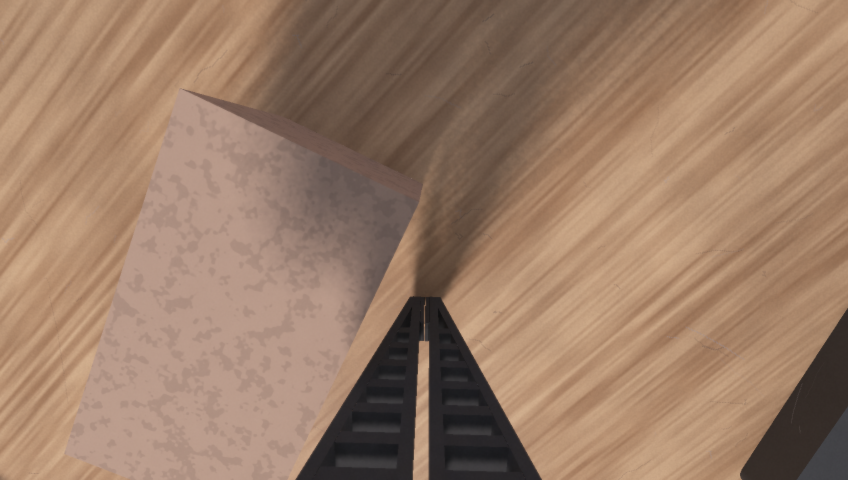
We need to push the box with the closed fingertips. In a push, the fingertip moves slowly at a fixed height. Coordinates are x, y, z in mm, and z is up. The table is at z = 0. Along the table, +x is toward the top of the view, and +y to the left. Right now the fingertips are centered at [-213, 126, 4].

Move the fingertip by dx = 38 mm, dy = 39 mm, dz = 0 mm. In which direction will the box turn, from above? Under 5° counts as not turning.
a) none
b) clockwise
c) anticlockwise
c
